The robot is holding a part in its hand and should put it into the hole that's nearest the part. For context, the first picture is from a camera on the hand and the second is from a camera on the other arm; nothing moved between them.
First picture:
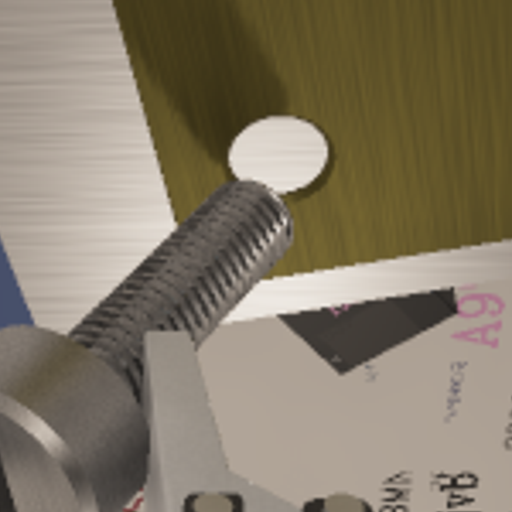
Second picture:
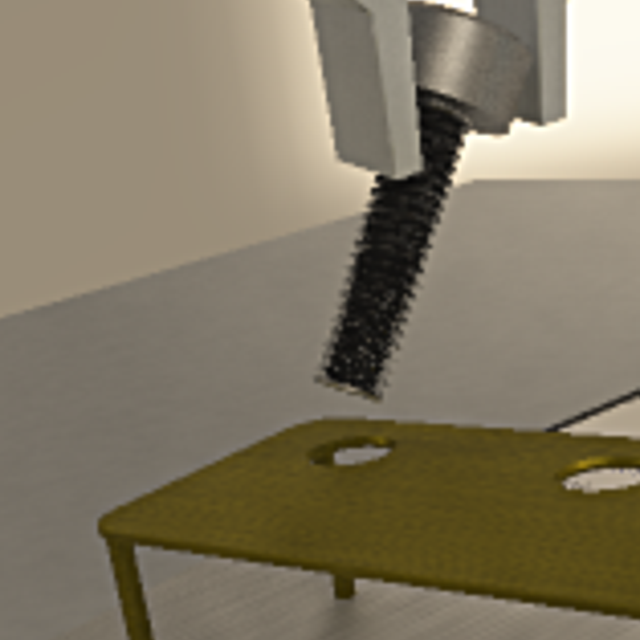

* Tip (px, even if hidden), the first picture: [253, 218]
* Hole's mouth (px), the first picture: [278, 161]
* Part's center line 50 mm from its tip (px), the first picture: [91, 385]
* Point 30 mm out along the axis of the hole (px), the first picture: [287, 277]
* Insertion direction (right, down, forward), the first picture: [0.08, -0.71, 0.70]
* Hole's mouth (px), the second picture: [350, 450]
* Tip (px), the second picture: [347, 392]
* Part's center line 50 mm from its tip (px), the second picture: [424, 147]
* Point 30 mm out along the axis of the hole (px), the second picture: [327, 302]
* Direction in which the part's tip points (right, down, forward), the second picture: [-0.31, 0.93, 0.18]
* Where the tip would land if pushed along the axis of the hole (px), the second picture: [354, 442]
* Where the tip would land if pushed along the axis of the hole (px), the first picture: [251, 180]

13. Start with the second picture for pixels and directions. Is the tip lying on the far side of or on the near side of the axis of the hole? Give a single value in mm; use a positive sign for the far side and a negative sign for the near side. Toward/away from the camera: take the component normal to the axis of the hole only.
6

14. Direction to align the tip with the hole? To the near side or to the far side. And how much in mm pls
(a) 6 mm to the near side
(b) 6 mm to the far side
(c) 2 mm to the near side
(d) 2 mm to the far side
a

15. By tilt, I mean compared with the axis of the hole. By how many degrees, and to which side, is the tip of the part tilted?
27° to the left

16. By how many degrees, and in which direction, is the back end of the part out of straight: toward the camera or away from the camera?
15°, away from the camera

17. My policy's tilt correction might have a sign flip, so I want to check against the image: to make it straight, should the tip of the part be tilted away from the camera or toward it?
The tip should be tilted away from the camera.
